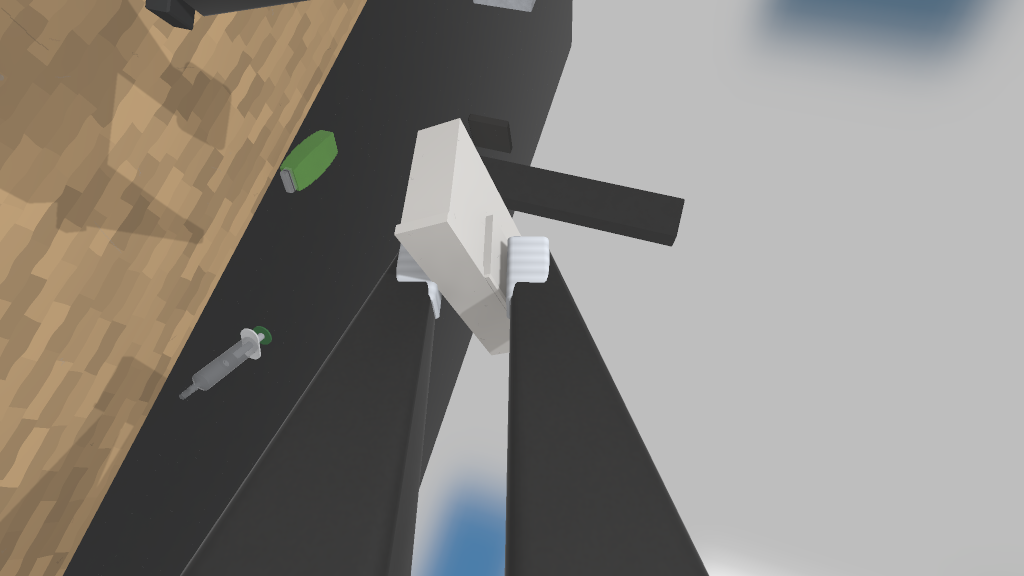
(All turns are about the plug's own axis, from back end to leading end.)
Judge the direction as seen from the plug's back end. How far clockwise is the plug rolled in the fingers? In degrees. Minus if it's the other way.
-20
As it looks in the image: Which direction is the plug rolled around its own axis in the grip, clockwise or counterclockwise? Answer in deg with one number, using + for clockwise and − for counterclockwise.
-20
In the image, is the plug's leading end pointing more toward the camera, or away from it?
away
